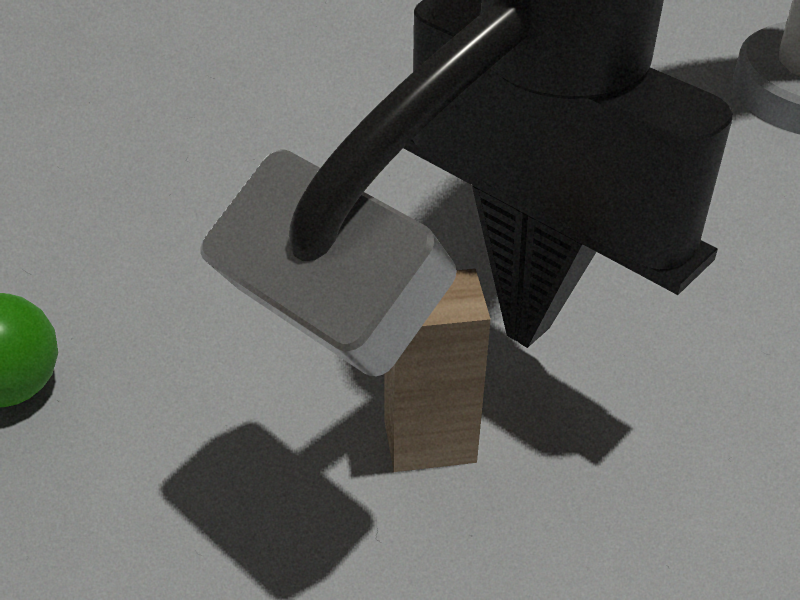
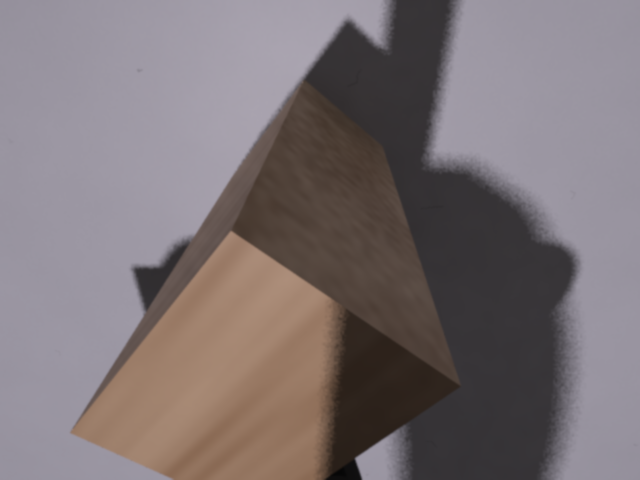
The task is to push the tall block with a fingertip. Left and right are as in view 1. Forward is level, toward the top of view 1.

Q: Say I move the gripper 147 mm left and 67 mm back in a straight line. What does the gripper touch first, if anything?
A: The tall block
